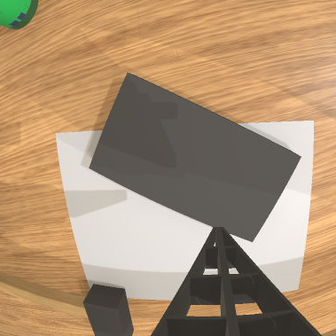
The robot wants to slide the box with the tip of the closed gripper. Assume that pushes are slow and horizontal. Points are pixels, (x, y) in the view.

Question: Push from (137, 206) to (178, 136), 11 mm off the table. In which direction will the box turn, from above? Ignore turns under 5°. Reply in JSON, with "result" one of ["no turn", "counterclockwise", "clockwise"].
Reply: {"result": "clockwise"}
